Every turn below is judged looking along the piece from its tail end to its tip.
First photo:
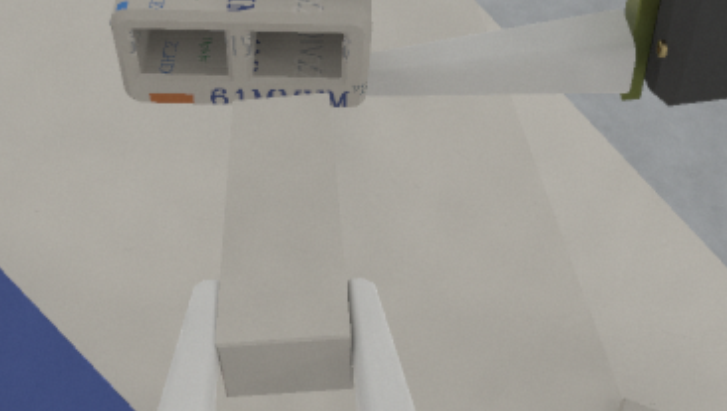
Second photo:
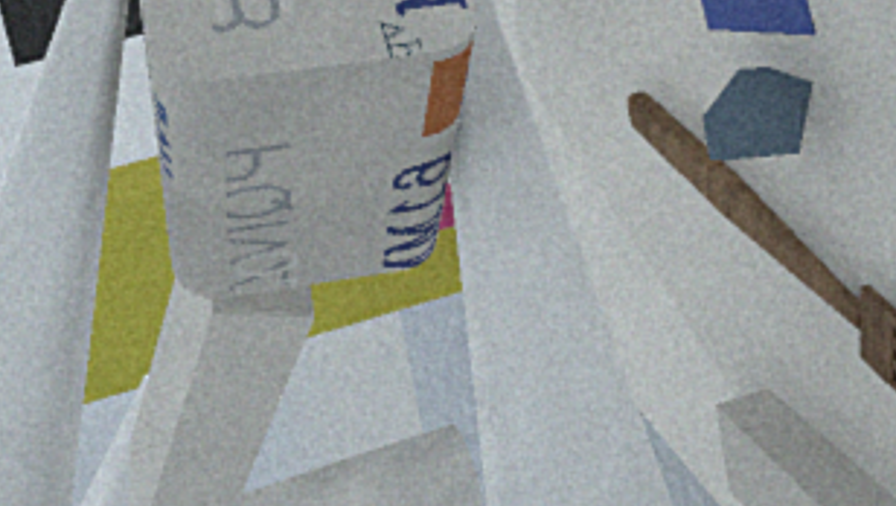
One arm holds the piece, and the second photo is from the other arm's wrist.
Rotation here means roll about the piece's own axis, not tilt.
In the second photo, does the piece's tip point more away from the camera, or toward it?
toward

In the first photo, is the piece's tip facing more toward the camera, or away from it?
away

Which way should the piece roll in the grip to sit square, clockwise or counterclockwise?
clockwise

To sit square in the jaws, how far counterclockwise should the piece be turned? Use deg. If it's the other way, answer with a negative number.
-5
